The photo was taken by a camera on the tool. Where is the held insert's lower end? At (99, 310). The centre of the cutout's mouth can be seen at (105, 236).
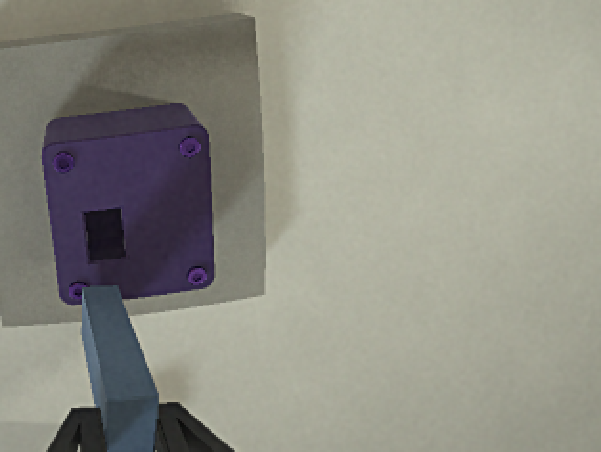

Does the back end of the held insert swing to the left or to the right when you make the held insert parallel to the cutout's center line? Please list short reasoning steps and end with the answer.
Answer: Leading end at (99, 310)
50 mm back along its center line: (124, 403)
If it were straight, that would be at (107, 432)
The difference has a component of 19.6 px to the right
At about 5.08 px/mm, that's 19.6 / 5.08 = 3.9 mm
Its back end leans asin(3.9 / 50) = 4° that way, so its leading end points to the left
Final answer: Left

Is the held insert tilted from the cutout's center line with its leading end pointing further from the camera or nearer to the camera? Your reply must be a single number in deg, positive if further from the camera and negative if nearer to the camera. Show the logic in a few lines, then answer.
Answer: Leading end at (99, 310)
50 mm back along its center line: (124, 403)
If it were straight, that would be at (107, 432)
The difference has a component of 25.0 px nearer to the camera
At about 3.48 px/mm, that's 25.0 / 3.48 = 7.2 mm
Its back end leans asin(7.2 / 50) = 8° that way, so its leading end points further from the camera
Final answer: 8

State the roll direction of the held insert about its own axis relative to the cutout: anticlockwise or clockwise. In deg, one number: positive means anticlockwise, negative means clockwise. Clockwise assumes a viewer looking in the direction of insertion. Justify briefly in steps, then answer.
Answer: Across its leading end, its midline runs from (83, 310) to (114, 309)
Matched to the cutout, that would run from (83, 312) to (114, 307)
So it's rolled about 6° clockwise
Final answer: -6

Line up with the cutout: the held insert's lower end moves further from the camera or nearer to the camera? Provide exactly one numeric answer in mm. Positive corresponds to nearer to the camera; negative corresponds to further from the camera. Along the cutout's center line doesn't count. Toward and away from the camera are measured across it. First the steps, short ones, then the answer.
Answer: Leading end at (99, 310), cutout at (105, 236)
Gap along the axis ≈ 5.0 mm
Pushed straight in, it lands at (98, 301)
Its miss has a component of 63.9 px further from the camera
Scale that way ≈ 3.14 px/mm
Offset = 63.9 / 3.14 = 20.4 mm
Final answer: 20.4

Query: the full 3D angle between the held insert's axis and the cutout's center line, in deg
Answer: 9°

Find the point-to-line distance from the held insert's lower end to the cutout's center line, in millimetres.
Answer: 20.6 mm
